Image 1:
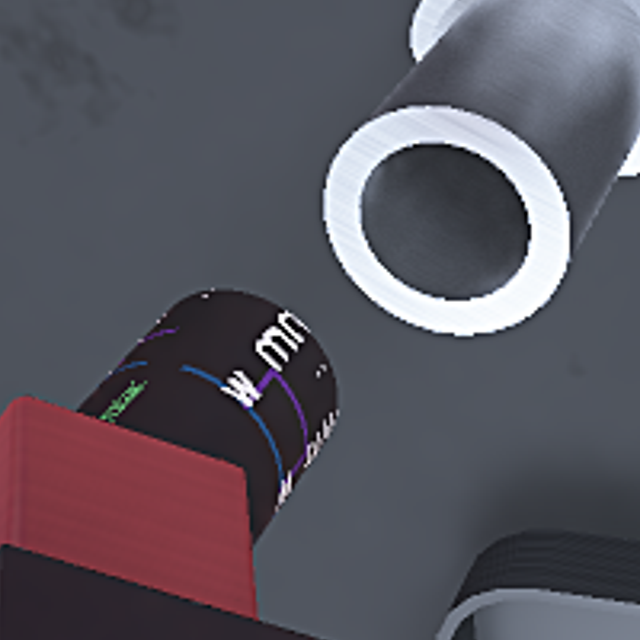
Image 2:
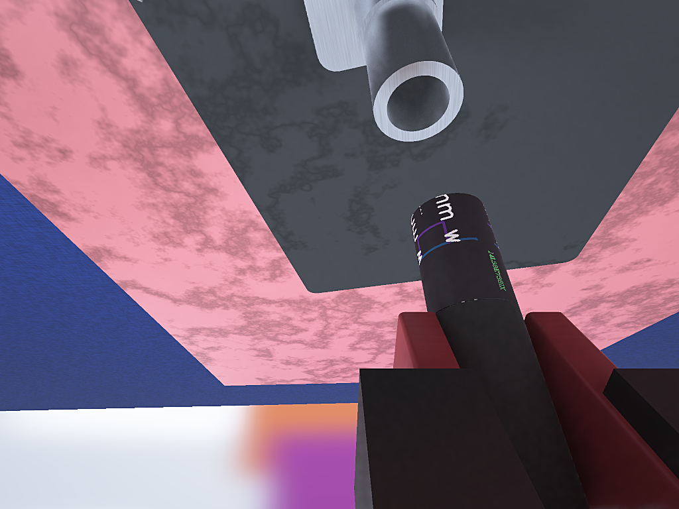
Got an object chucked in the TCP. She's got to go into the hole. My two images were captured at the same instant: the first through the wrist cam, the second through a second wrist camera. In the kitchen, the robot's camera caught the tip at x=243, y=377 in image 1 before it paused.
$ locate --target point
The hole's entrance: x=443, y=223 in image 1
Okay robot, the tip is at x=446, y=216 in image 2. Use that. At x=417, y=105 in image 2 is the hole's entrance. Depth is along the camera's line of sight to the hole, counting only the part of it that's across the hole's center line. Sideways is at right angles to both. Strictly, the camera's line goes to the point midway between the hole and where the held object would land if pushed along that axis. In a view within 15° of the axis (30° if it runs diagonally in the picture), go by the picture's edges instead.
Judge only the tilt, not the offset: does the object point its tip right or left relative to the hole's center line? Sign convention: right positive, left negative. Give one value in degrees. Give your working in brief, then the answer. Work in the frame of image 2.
Tip at x=446, y=216
50 mm back along its center line: x=493, y=395
If it were straight, that would be at x=493, y=395
The difference has a component of 0.0 px left
At about 4.95 px/mm, that's 0.0 / 4.95 = 0.0 mm
Its tail end leans asin(0.0 / 50) = 0° that way
Answer: 0
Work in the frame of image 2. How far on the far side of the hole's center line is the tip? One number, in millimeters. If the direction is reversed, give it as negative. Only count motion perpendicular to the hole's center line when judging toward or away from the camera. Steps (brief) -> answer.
Image 2: tip at x=446, y=216, hole at x=417, y=105
Image 1: tip at x=243, y=377, hole at x=443, y=223
Let g be the gap along the axis, d the offset away from image 2's camera, and s the offset to the right in image 2
s ≈ -0.3 mm
In image 2 it looks 32.3 mm out along the axis: 0.59 g + 0.81 d = 32.3
In image 1 it looks -7.4 mm across the axis (right is positive): -0.94 d + 0.33 s = -7.4
Solving: g = 44.1 mm, d = 7.8 mm
Answer: 7.8
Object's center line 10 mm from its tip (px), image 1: x=204, y=427
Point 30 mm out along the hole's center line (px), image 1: x=360, y=339
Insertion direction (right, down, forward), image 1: [0.48, -0.41, 0.78]
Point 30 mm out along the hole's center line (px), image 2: x=433, y=164
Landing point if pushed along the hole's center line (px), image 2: x=421, y=123
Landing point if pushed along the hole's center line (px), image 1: x=383, y=201
